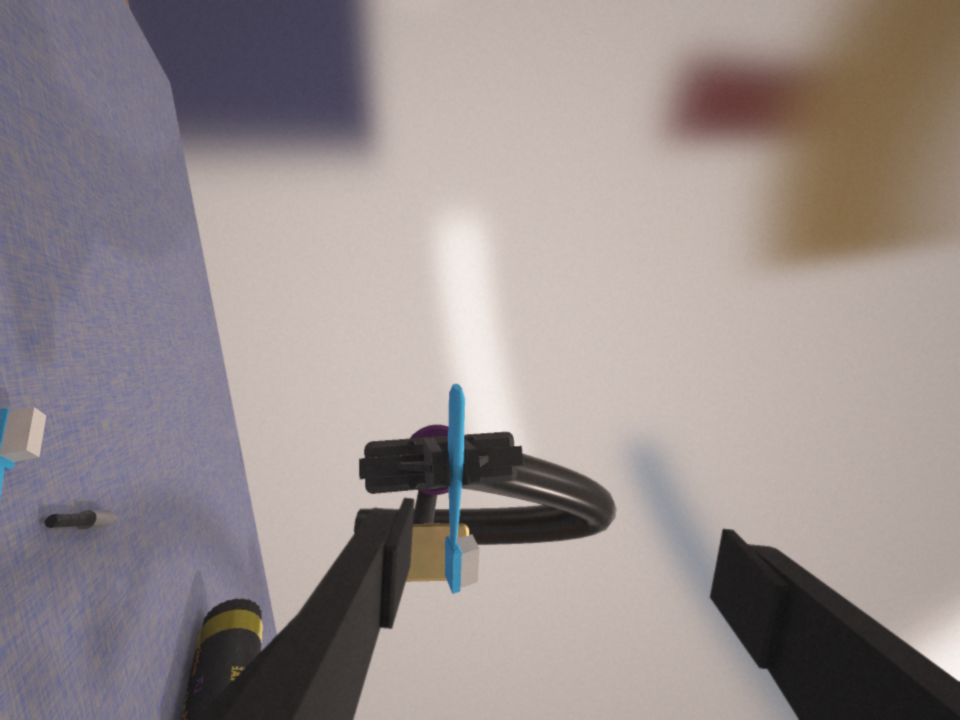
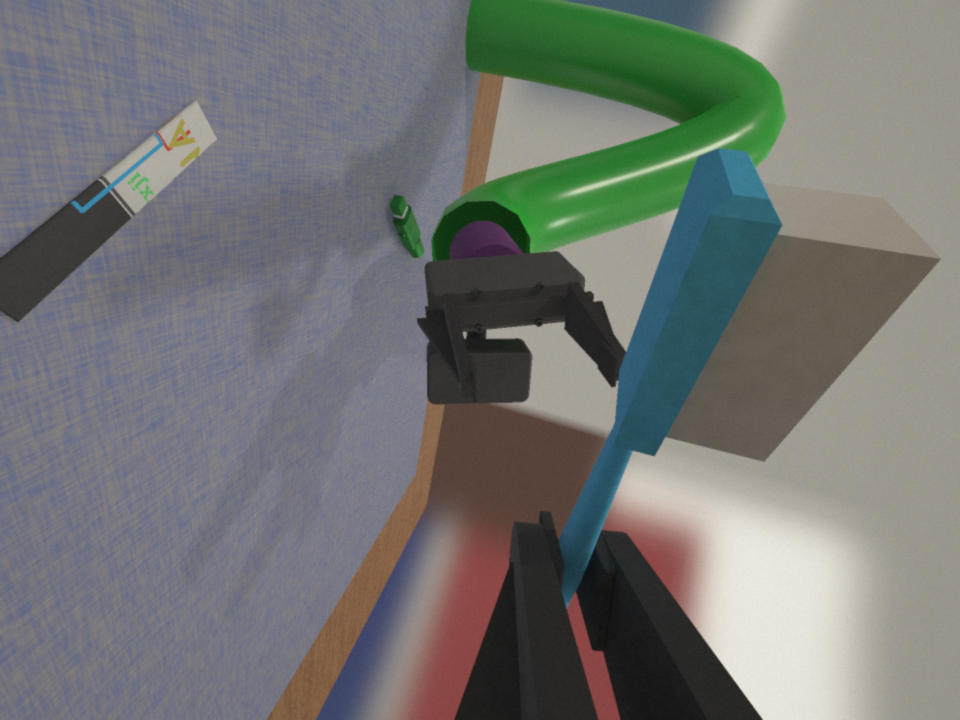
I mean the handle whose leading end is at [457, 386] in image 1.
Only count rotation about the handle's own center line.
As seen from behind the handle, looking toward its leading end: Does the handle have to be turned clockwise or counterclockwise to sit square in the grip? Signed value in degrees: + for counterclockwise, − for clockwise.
12.8
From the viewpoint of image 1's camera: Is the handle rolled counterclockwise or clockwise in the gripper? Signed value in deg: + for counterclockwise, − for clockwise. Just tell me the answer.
12.8
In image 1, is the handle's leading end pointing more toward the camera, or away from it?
toward
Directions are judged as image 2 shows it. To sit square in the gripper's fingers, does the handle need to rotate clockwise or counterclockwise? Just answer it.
counterclockwise
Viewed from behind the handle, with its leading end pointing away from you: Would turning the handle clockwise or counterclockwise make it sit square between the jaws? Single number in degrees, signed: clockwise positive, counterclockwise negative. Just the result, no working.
-12.8
